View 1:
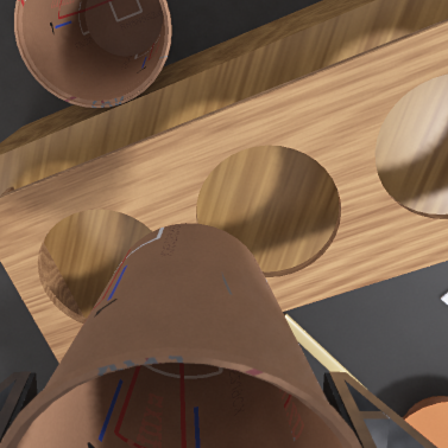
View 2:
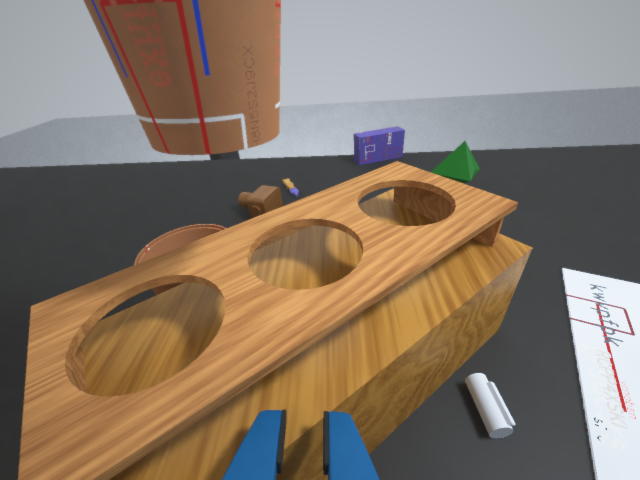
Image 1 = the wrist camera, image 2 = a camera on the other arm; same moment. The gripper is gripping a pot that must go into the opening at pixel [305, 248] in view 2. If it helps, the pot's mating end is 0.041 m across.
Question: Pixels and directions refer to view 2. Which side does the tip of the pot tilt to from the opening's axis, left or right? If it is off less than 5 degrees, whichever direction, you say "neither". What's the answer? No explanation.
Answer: neither
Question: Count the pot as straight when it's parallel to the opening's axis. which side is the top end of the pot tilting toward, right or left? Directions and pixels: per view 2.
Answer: right
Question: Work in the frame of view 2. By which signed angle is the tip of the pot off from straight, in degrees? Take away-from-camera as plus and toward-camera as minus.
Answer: -2.1°
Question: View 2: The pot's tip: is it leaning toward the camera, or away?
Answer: toward
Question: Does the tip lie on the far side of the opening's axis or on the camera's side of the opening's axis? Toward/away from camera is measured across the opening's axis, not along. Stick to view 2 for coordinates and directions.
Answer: camera's side
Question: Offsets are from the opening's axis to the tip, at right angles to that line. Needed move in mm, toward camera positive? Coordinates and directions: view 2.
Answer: -1 mm
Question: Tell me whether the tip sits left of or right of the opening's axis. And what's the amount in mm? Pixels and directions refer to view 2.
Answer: left, 25 mm
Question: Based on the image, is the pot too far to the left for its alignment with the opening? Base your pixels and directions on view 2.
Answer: Yes
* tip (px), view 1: (189, 292)
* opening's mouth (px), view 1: (267, 214)
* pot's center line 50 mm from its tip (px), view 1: (184, 423)
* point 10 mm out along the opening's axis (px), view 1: (269, 225)
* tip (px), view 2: (217, 136)
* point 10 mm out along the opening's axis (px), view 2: (303, 230)
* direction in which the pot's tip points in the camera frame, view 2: [0.03, 0.84, 0.54]
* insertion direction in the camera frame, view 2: [0.07, 0.81, 0.58]
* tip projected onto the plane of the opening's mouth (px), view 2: (250, 260)
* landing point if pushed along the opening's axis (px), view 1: (198, 214)
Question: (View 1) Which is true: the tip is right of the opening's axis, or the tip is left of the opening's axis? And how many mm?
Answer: left, 25 mm
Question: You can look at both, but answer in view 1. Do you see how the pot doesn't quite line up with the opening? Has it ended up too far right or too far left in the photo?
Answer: It's ended up too far left.
